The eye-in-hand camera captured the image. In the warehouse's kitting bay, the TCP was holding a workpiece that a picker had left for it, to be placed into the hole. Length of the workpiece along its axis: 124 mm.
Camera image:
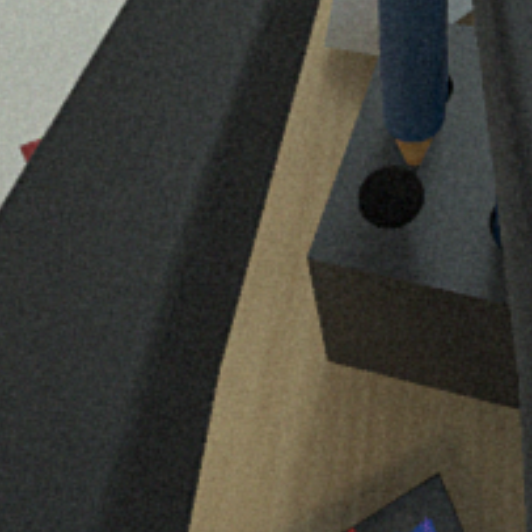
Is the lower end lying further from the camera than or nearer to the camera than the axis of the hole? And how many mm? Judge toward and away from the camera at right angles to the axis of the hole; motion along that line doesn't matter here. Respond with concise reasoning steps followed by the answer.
Lower end at (414, 170), hole at (391, 196)
Gap along the axis ≈ 10.1 mm
Pushed straight in, it lands at (415, 198)
Its miss has a component of 4.6 px nearer to the camera
Scale that way ≈ 4.59 px/mm
Offset = 4.6 / 4.59 = 1.0 mm
=> Nearer, 1.0 mm

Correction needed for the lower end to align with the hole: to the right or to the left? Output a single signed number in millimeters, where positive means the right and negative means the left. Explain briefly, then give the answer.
Lower end at (414, 170), hole at (391, 196)
Gap along the axis ≈ 10.1 mm
Pushed straight in, it lands at (415, 198)
Its miss has a component of 24.4 px to the right
Scale that way ≈ 4.89 px/mm
Offset = 24.4 / 4.89 = 5.0 mm
=> -5.0

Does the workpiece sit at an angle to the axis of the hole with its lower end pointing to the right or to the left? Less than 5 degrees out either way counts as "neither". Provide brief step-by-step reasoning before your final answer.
Lower end at (414, 170)
30 mm back along its center line: (413, 76)
If it were straight, that would be at (409, 73)
The difference has a component of 3.6 px to the right
At about 5.66 px/mm, that's 3.6 / 5.66 = 0.6 mm
Its upper end leans asin(0.6 / 30) = 1° that way, so its lower end points to the left
=> neither

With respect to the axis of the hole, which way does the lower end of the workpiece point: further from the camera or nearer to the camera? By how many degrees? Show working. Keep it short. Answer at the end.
Lower end at (414, 170)
30 mm back along its center line: (413, 76)
If it were straight, that would be at (409, 73)
The difference has a component of 3.5 px nearer to the camera
At about 4.66 px/mm, that's 3.5 / 4.66 = 0.8 mm
Its upper end leans asin(0.8 / 30) = 2° that way, so its lower end points further from the camera
=> Further, 2 degrees

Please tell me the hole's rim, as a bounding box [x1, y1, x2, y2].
[357, 165, 424, 229]

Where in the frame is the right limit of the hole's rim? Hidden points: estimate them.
(424, 193)

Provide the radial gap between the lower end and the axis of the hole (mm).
5.1 mm
